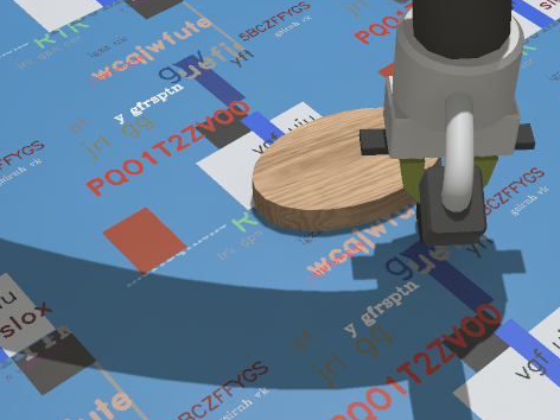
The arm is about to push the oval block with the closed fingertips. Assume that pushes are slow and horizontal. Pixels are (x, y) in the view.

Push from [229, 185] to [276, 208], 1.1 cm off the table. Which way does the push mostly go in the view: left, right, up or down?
right

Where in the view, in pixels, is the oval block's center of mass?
[349, 167]

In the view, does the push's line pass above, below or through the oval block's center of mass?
Below it

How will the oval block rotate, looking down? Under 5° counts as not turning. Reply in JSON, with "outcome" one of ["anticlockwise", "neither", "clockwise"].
{"outcome": "anticlockwise"}
